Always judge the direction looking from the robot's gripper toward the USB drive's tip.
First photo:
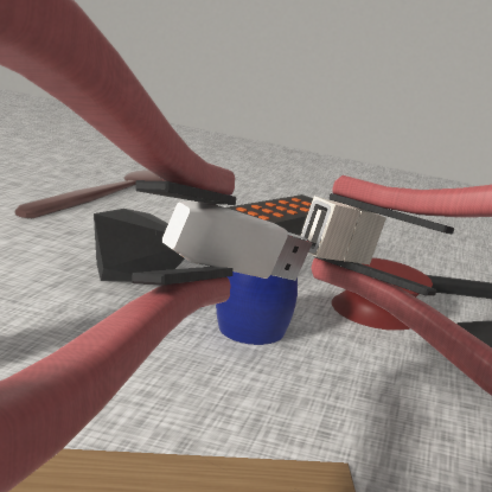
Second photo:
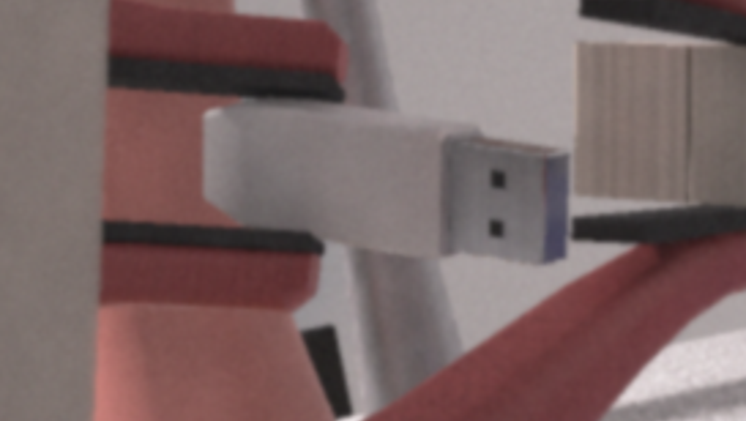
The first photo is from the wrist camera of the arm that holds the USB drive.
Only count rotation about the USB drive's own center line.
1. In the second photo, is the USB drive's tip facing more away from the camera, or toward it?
Toward
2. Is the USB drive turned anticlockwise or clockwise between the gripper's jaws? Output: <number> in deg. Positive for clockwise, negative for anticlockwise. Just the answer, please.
20
